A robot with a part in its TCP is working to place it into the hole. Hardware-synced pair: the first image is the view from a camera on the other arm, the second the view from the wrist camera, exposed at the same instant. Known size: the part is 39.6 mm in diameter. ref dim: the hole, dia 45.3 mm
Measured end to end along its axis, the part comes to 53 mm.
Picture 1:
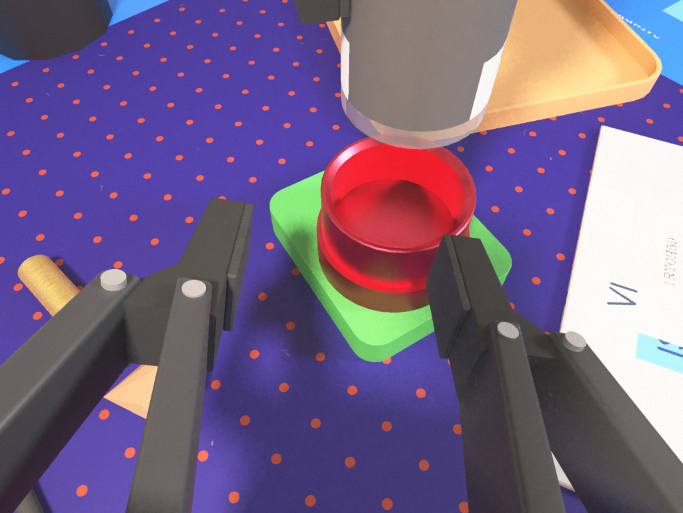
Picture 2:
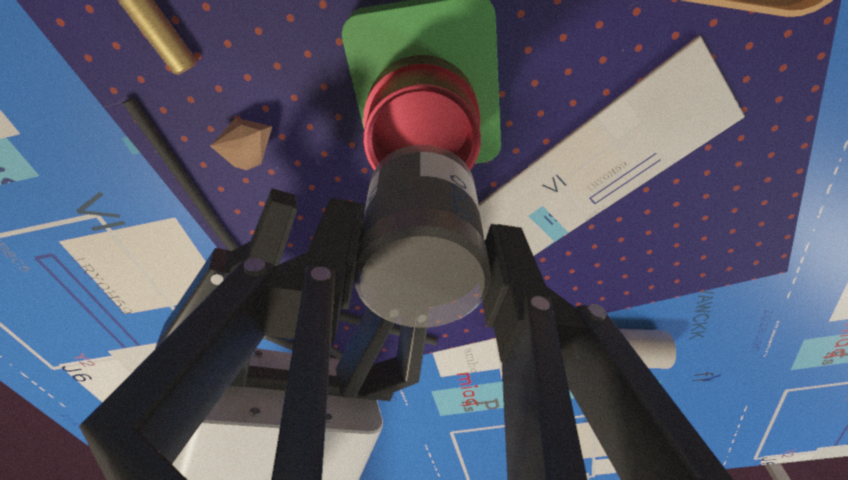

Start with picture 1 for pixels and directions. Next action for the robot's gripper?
It's lined up and straight, so slide it straight in.
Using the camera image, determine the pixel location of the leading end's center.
x=412, y=103
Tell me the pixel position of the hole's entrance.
x=398, y=187
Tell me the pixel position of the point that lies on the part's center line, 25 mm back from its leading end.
x=424, y=20
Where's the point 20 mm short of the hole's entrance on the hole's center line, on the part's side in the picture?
x=404, y=144
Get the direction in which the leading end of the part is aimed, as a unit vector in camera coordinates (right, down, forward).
[-0.01, 0.57, 0.82]
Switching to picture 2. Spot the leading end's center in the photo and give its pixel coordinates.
x=422, y=190
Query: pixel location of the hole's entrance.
x=422, y=143
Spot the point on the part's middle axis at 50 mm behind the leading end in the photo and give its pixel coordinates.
x=422, y=278
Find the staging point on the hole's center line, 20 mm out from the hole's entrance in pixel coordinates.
x=422, y=165
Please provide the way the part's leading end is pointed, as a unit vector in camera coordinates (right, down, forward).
[-0.01, -0.61, 0.79]
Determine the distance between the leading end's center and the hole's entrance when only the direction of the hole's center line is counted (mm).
37 mm
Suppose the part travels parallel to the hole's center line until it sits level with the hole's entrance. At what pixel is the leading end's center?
x=421, y=146
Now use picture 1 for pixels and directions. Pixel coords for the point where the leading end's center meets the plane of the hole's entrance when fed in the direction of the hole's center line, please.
x=399, y=190
